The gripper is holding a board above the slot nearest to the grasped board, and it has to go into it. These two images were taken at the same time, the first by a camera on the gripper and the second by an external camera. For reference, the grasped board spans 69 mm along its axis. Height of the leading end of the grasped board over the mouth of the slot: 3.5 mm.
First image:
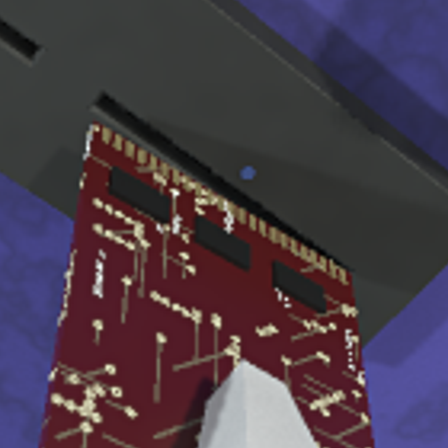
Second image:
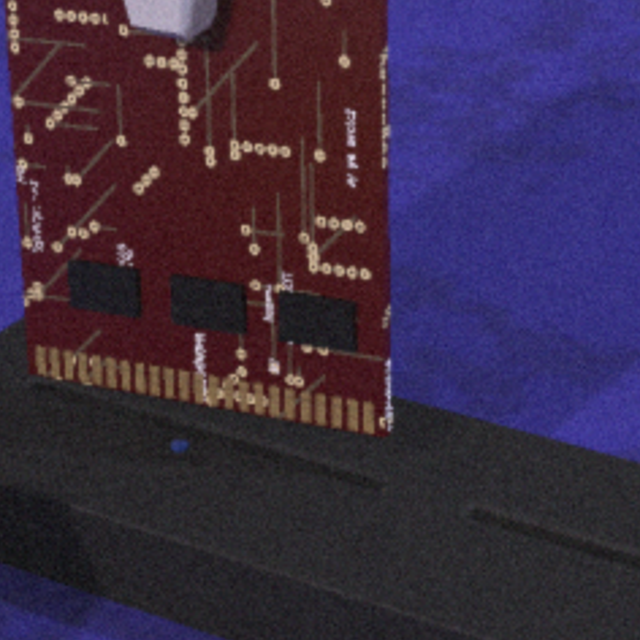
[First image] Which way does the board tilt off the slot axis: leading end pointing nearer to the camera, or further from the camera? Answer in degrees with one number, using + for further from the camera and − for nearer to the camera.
-8
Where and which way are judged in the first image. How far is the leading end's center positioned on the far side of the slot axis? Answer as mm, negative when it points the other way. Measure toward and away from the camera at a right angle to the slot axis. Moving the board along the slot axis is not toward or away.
0
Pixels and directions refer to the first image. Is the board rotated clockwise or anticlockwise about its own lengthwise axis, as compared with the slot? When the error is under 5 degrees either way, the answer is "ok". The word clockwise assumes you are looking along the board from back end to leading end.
ok
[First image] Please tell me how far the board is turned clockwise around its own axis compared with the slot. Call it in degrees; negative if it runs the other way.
-3
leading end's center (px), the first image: (228, 204)
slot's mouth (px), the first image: (229, 194)
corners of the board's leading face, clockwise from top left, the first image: (98, 121), (348, 271), (342, 278), (92, 129)
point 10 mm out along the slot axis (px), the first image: (230, 224)
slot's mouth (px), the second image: (201, 430)
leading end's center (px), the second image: (203, 403)
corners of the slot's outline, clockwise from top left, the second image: (27, 385), (39, 376), (389, 478), (379, 488)
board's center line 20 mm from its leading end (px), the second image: (196, 238)
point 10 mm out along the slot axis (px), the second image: (199, 354)
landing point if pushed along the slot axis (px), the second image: (204, 429)
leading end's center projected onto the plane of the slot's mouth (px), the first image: (227, 194)
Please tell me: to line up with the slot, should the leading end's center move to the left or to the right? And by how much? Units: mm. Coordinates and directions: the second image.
0 mm
